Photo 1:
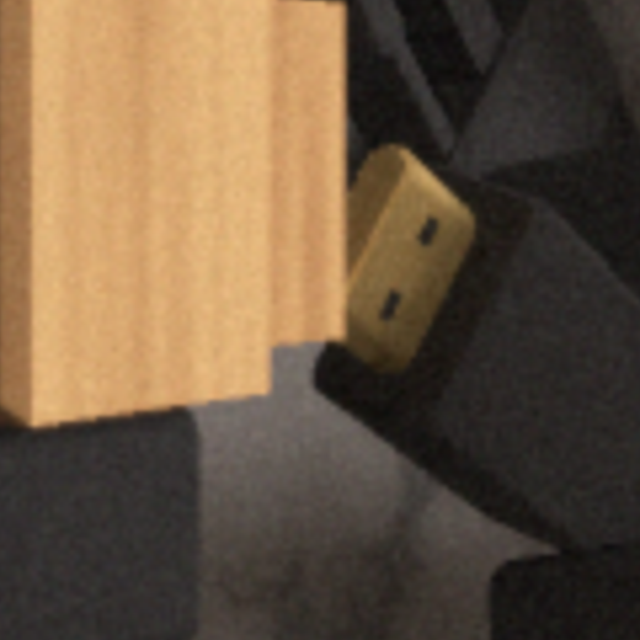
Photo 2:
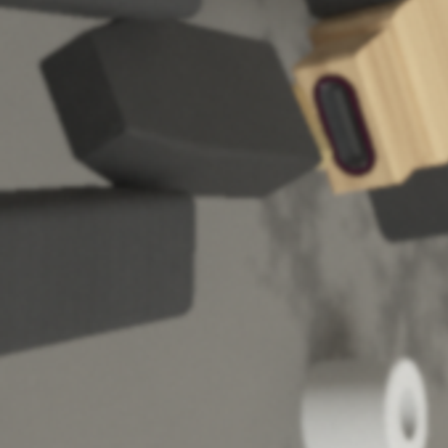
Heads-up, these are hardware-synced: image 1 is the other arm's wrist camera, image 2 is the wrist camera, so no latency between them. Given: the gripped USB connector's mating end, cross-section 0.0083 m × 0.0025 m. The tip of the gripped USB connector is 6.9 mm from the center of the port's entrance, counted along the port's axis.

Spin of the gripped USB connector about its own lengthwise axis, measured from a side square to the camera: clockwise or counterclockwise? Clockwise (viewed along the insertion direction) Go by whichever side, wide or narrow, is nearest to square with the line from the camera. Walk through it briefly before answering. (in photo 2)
Across its leading end, its midline runs from x=289, y=86 to x=325, y=167
Square to the camera, that would run from x=313, y=80 to x=301, y=172
So it's rolled about 35° counterclockwise
Answer: Counterclockwise
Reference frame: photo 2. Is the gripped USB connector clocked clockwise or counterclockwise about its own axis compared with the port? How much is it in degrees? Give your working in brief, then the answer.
Across its leading end, its midline runs from x=289, y=86 to x=325, y=167
Matched to the port, that would run from x=301, y=81 to x=313, y=171
So it's rolled about 18° counterclockwise
Answer: Counterclockwise, 18°
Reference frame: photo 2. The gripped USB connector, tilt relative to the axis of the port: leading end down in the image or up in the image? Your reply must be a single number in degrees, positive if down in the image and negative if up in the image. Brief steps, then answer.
Leading end at x=307, y=126
30 mm back along its center line: x=102, y=98
If it were straight, that would be at x=140, y=272
The difference has a component of 151.6 px up in the image
At about 13.18 px/mm, that's 151.6 / 13.18 = 11.5 mm
Its tail end leans asin(11.5 / 30) = 23° that way, so its leading end points down in the image
Answer: +23
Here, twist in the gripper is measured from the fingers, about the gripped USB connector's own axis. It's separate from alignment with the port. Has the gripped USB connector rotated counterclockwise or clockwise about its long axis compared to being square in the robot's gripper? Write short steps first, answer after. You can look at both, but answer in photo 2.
Across its leading end, its midline runs from x=289, y=86 to x=325, y=167
Square in the fingers, that would run from x=310, y=80 to x=304, y=172
So it's rolled about 30° counterclockwise
Answer: Counterclockwise
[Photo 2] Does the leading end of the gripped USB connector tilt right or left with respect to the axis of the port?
Right
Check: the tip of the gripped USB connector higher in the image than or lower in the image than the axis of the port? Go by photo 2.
Higher
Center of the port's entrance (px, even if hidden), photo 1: x=269, y=170
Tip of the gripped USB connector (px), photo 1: x=352, y=229
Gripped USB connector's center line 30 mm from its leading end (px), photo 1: x=615, y=457
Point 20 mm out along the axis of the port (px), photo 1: x=489, y=170
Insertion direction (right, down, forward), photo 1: [-0.46, 0.00, -0.89]
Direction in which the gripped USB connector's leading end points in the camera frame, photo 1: [-0.42, -0.40, -0.81]
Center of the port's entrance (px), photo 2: x=344, y=125
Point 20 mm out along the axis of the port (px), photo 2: x=254, y=209
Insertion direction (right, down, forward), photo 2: [0.38, -0.33, 0.87]
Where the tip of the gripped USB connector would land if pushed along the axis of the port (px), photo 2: x=336, y=101
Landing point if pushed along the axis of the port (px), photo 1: x=268, y=233
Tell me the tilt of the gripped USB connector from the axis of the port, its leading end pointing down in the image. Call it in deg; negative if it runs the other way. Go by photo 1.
-24
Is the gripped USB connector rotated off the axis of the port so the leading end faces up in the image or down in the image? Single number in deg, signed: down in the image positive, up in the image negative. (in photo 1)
-24
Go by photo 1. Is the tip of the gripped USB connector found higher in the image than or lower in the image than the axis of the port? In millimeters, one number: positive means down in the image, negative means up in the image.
+2.5
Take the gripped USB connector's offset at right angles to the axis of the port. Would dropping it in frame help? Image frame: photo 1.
No
